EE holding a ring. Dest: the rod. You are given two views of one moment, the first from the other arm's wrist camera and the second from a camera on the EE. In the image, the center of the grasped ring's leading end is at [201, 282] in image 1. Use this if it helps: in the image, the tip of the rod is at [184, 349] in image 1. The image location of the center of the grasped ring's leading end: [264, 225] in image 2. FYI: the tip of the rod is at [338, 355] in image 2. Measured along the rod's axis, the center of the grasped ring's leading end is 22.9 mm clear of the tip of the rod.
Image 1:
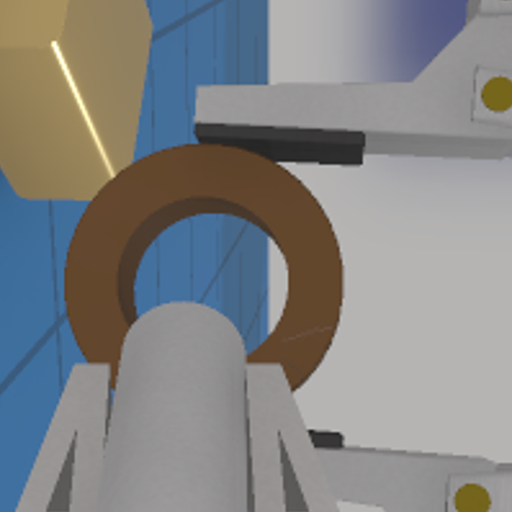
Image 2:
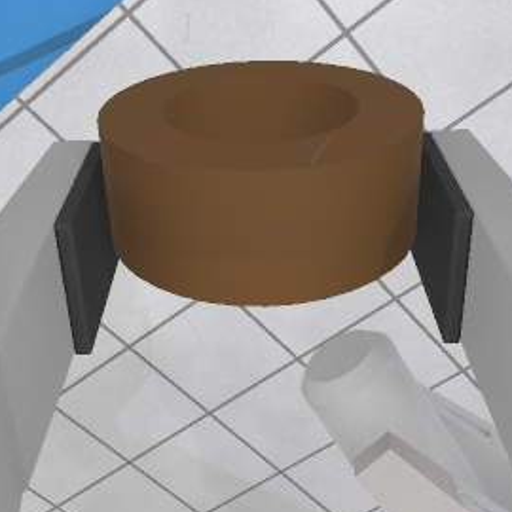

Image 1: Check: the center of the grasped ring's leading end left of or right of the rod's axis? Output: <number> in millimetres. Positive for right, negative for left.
1.6
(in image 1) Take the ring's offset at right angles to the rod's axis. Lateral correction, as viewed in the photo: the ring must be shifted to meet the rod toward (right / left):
Left
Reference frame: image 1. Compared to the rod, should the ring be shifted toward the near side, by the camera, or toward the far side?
Toward the near side, 1.5 mm.
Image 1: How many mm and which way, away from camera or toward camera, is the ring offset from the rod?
1.5 mm away from the camera.
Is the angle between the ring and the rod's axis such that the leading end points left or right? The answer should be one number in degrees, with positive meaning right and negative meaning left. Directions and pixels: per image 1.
-6
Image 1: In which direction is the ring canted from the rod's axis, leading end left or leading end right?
left
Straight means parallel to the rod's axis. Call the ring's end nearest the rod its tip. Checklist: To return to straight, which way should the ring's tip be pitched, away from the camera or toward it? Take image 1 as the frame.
The tip should be pitched 30° away from the camera.
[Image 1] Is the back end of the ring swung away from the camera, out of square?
Yes
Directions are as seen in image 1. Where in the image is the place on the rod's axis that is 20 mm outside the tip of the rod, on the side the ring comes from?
[190, 279]
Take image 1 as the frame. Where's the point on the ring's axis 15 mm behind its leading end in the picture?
[211, 291]
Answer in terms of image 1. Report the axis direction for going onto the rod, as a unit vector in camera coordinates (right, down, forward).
[-0.04, 0.45, -0.89]
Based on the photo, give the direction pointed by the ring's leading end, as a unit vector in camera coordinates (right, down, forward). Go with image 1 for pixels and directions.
[-0.12, -0.06, -0.99]
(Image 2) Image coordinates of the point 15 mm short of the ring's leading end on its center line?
[260, 114]
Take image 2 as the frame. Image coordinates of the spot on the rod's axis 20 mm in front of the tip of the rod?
[265, 243]
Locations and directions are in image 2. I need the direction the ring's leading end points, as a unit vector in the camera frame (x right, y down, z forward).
[0.03, 0.88, 0.47]
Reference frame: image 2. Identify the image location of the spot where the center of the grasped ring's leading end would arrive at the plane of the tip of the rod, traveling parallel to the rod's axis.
[349, 356]
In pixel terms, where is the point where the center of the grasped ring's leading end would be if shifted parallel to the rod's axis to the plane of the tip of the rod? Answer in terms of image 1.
[196, 361]
